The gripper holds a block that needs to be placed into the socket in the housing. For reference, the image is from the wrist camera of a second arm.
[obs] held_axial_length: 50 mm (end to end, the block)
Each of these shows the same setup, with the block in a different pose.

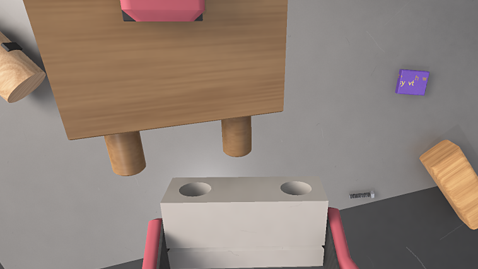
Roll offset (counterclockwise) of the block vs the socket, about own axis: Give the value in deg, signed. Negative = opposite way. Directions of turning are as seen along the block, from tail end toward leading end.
+19
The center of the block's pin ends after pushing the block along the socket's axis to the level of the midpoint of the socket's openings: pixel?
[189, 190]

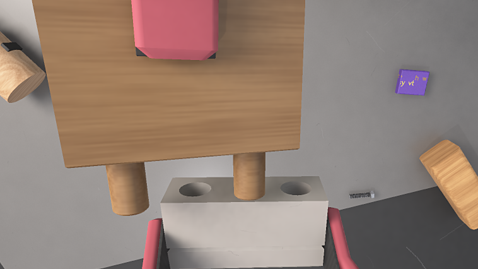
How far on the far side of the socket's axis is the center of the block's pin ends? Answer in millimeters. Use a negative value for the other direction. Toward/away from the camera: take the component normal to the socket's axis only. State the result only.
-12.2
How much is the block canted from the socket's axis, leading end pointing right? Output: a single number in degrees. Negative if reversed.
-1
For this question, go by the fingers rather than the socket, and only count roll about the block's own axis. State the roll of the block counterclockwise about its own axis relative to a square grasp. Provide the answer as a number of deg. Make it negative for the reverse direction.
0
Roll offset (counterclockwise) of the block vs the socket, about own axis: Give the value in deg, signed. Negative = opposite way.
+16
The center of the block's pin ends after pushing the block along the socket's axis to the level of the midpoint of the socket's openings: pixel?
[194, 212]
